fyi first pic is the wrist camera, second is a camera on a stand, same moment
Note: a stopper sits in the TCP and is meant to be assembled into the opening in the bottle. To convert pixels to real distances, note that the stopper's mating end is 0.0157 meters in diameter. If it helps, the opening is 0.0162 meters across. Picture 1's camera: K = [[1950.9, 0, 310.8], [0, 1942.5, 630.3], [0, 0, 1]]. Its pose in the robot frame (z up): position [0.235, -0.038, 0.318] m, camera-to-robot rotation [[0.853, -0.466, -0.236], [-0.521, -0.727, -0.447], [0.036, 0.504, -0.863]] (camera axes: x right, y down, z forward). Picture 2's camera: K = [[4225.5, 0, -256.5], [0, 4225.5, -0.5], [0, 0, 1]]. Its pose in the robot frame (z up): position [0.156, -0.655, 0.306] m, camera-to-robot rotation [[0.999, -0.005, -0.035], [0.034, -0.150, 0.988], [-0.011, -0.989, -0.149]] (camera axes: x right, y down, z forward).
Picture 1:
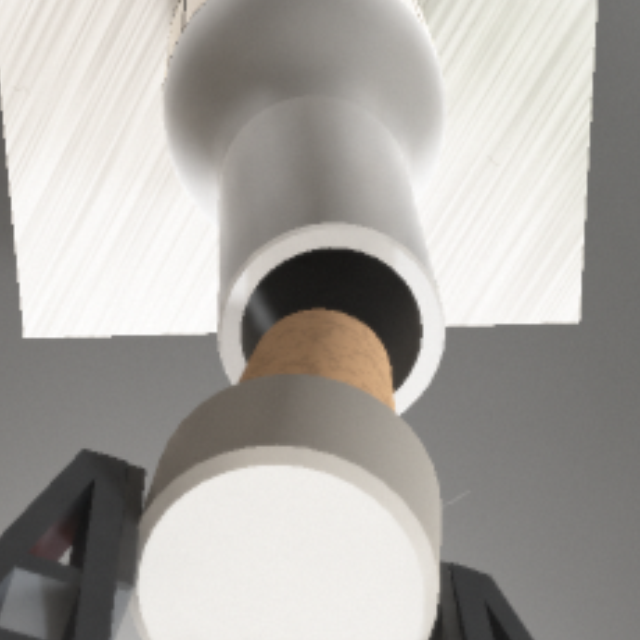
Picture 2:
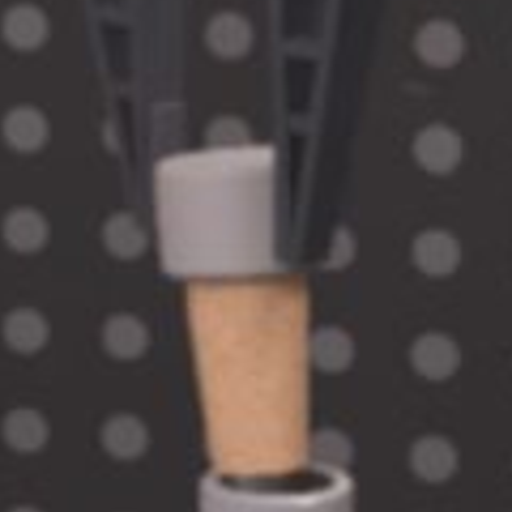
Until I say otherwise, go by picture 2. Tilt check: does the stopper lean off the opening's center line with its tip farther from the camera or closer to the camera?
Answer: closer
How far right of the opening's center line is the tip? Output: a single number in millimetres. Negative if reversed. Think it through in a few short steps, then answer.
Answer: Tip at (260, 465), opening at (277, 480)
Gap along the axis ≈ 2.5 mm
Pushed straight in, it lands at (260, 483)
Its miss has a component of 16.9 px left
Scale that way ≈ 7.46 px/mm
Offset = 16.9 / 7.46 = 2.3 mm
Answer: -2.3
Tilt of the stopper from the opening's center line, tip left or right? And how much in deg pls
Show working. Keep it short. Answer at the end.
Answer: Tip at (260, 465)
30 mm back along its center line: (243, 245)
If it were straight, that would be at (262, 247)
The difference has a component of 19.1 px left
At about 7.51 px/mm, that's 19.1 / 7.51 = 2.5 mm
Its rear end leans asin(2.5 / 30) = 5° that way, so its tip points right
Answer: right, 5°
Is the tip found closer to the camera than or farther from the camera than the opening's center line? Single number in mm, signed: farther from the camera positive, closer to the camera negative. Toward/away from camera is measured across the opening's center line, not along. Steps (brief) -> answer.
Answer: Picture 2: tip at (260, 465), opening at (277, 480)
Picture 1: tip at (320, 376), opening at (331, 334)
Let g be the gap along the axis, d the offset away from picture 2's camera, and s the offset to the right in picture 2
s ≈ -2.3 mm
In picture 2 it looks 1.9 mm out along the axis: 0.97 g + 0.26 d = 1.9
In picture 1 it looks 3.5 mm out along the axis: 0.37 g - 0.88 d - 0.31 s = 3.5
Solving: g = 2.5 mm, d = -2.1 mm
Answer: -2.1
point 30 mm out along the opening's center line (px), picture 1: (349, 481)
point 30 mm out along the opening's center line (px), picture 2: (278, 263)
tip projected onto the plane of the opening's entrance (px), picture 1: (319, 365)
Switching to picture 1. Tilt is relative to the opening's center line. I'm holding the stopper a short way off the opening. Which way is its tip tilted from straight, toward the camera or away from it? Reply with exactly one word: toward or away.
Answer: away
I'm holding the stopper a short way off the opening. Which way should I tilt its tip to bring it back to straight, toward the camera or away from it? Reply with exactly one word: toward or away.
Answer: toward
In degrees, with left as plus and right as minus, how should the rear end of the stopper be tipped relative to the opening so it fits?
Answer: -6°
